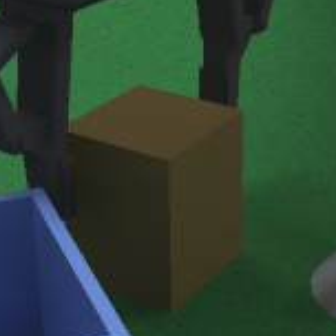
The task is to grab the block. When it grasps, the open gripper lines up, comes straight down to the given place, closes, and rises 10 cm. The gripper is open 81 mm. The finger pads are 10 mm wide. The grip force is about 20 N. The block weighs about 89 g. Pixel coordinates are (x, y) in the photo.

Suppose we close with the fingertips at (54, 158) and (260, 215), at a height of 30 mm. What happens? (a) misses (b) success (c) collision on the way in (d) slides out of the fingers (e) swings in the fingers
b
